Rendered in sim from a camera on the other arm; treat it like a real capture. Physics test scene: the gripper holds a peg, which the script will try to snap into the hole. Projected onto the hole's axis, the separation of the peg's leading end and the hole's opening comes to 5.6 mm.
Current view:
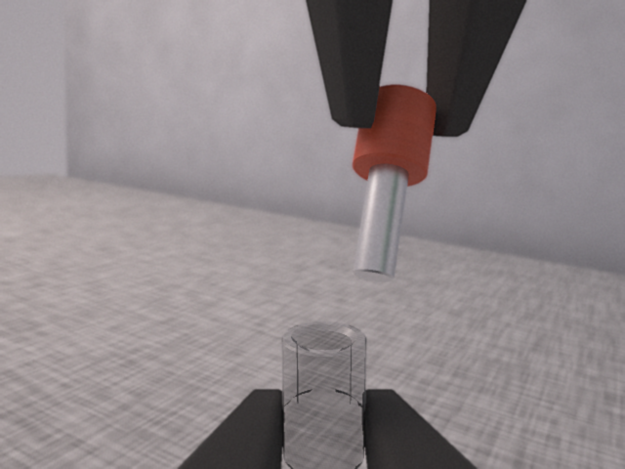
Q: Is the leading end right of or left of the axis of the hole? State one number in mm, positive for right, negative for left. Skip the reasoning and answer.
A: 9.0
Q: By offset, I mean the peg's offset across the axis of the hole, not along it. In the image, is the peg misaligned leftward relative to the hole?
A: No
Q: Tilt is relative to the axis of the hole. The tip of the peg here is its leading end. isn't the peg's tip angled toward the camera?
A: yes
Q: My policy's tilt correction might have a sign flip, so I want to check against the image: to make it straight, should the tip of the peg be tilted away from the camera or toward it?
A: The tip should be tilted away from the camera.
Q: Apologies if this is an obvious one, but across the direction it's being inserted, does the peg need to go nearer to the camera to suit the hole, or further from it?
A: nearer
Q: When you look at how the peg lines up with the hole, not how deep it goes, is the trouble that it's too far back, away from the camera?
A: Yes
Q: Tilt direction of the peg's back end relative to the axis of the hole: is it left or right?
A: Right
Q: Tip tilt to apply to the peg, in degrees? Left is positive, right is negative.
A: -8°
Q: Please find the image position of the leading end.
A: (373, 277)
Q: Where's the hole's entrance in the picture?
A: (324, 336)
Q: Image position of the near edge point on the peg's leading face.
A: (375, 272)
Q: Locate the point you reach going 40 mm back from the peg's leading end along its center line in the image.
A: (399, 104)
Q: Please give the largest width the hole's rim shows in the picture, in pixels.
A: 55 px
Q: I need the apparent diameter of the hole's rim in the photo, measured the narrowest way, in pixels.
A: 22 px
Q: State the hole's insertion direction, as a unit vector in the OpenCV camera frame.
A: [0.00, 0.98, 0.21]
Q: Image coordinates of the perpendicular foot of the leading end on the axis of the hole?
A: (324, 305)
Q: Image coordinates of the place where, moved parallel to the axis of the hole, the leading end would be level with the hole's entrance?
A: (372, 303)
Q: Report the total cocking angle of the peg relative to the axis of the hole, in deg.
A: 31°
